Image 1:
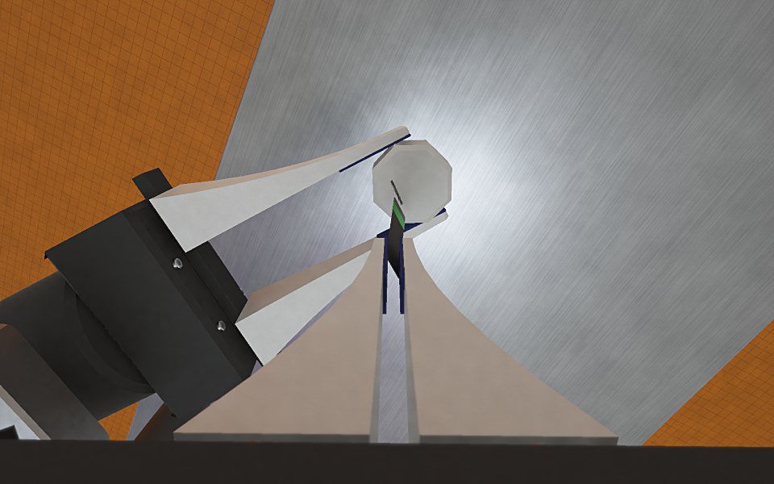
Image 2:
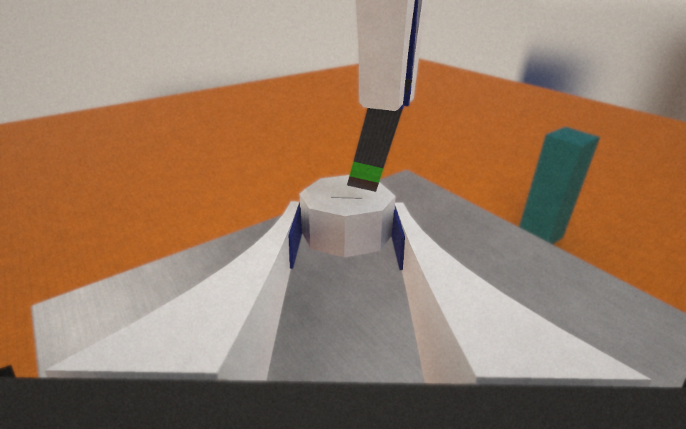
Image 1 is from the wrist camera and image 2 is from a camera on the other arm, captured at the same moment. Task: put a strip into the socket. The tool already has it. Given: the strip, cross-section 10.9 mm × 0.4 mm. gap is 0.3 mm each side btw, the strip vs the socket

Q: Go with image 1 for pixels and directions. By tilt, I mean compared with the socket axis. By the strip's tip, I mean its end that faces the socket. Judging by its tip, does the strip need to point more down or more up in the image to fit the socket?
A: down
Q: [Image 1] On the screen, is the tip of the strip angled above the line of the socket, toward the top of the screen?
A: Yes
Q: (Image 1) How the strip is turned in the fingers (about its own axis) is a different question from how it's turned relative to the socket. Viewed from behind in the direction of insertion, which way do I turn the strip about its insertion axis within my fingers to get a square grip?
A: Clockwise
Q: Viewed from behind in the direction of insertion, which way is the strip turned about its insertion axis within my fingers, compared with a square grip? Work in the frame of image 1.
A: Anticlockwise
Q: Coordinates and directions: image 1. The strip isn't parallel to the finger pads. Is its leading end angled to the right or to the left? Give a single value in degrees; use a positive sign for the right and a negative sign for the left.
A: +4.2
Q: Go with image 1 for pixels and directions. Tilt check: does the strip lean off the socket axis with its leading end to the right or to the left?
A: right
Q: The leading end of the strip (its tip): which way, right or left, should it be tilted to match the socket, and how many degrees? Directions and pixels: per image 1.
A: Left, 4.0°
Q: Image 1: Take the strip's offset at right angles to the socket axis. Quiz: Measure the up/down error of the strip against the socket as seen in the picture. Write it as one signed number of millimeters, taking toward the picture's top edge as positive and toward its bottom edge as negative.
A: -5 mm
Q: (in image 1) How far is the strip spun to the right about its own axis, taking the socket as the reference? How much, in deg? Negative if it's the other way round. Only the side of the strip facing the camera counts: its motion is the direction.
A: -0.3
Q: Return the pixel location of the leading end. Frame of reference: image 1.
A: [399, 207]
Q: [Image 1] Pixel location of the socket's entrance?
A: [396, 192]
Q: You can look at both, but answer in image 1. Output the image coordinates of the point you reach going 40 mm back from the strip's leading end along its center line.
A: [392, 265]
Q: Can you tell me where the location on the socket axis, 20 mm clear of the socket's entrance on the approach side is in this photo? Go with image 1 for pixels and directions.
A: [396, 204]
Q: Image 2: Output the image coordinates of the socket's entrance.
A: [346, 197]
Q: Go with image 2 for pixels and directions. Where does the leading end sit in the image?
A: [361, 188]
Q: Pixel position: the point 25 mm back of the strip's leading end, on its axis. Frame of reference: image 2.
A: [380, 125]
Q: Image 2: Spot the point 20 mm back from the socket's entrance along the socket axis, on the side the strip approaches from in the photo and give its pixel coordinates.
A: [346, 144]
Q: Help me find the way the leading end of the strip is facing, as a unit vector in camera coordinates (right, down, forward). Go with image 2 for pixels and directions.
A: [-0.21, 0.78, 0.59]
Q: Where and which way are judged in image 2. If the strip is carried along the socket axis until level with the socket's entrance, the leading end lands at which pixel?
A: [361, 199]
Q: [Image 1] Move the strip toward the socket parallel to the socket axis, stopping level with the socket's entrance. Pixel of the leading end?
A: [399, 204]
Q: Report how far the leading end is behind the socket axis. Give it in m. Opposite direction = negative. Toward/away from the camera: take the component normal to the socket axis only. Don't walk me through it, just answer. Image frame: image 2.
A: -0.001
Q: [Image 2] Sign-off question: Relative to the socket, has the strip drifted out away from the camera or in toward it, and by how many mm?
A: In toward the camera, 1 mm
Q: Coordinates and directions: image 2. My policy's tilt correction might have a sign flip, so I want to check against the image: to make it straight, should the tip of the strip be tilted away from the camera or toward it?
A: The tip should be tilted toward the camera.
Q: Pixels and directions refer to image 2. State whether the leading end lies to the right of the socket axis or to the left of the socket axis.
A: right
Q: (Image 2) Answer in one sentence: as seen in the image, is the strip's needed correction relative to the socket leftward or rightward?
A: Its needed correction is leftward.
